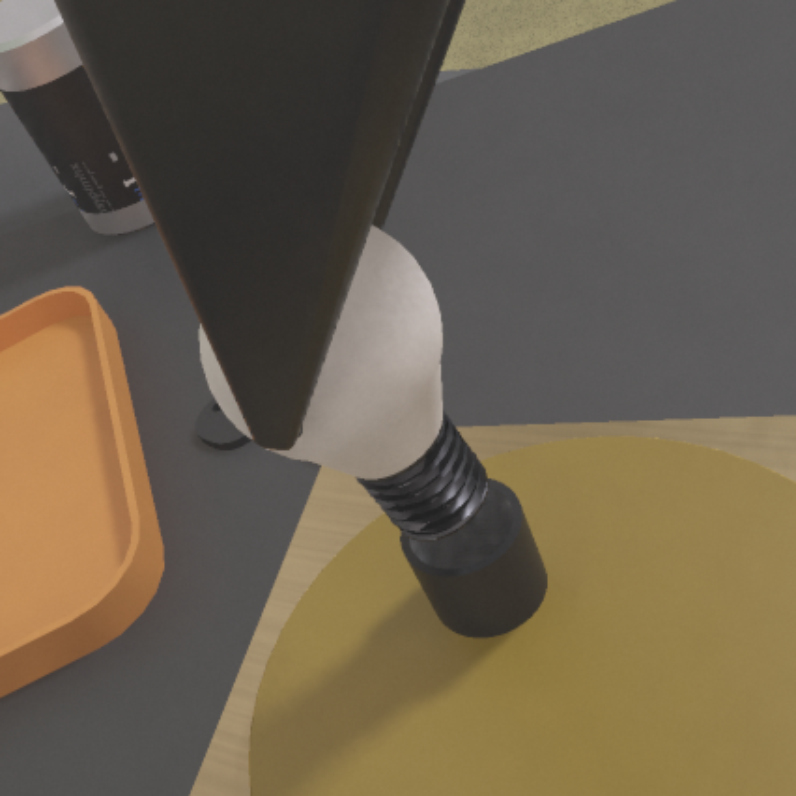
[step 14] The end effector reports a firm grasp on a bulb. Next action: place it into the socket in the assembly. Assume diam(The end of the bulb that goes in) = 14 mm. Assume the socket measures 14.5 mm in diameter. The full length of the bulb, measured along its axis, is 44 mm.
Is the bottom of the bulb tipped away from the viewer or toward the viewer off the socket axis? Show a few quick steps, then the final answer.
Bottom at (442, 500)
20 mm back along its center line: (367, 401)
If it were straight, that would be at (391, 393)
The difference has a component of 5.1 px away from the viewer
At about 5.46 px/mm, that's 5.1 / 5.46 = 0.9 mm
Its rear end leans asin(0.9 / 20) = 3° that way, so its bottom points toward the viewer
Final answer: toward
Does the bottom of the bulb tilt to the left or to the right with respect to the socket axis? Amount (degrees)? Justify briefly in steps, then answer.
Bottom at (442, 500)
20 mm back along its center line: (367, 401)
If it were straight, that would be at (391, 393)
The difference has a component of 26.1 px to the left
At about 8.56 px/mm, that's 26.1 / 8.56 = 3.0 mm
Its rear end leans asin(3.0 / 20) = 9° that way, so its bottom points to the right
Final answer: 9° right
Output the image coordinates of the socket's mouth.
(460, 525)
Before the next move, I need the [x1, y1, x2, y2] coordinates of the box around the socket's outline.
[409, 483, 512, 568]
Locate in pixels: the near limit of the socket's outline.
(477, 562)
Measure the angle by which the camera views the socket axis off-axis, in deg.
42
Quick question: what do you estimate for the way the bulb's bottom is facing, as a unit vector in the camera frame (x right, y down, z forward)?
[0.52, 0.55, 0.66]
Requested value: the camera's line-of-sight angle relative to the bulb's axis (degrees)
47
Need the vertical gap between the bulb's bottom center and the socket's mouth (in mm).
5.8
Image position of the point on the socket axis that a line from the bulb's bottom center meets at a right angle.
(447, 498)
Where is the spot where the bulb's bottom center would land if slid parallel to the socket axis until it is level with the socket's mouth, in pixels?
(455, 527)
